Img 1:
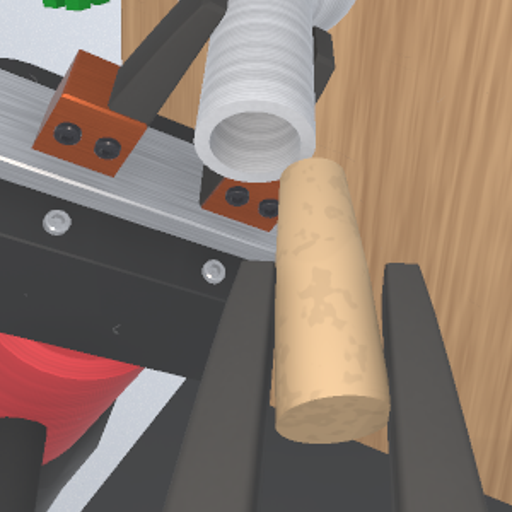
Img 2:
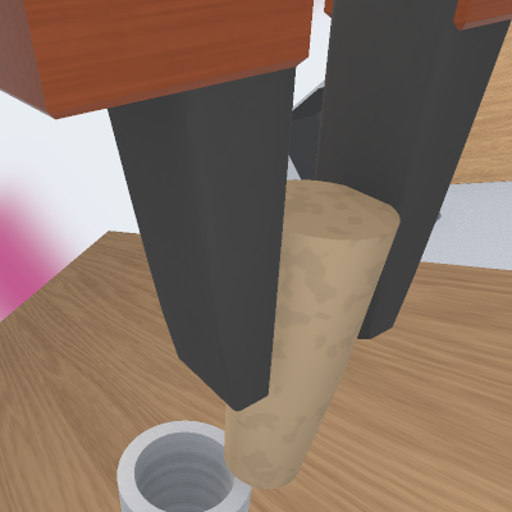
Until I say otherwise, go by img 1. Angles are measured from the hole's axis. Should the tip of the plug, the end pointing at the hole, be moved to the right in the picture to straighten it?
Yes
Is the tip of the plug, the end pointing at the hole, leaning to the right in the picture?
No
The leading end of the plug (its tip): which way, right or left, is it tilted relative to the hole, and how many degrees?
Left, 3°
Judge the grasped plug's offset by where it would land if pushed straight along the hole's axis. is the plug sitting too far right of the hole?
yes
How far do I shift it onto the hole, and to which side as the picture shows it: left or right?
9 mm to the left
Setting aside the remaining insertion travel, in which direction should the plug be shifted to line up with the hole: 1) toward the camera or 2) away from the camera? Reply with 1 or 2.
1
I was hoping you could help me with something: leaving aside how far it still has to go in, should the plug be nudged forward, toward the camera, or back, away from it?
forward
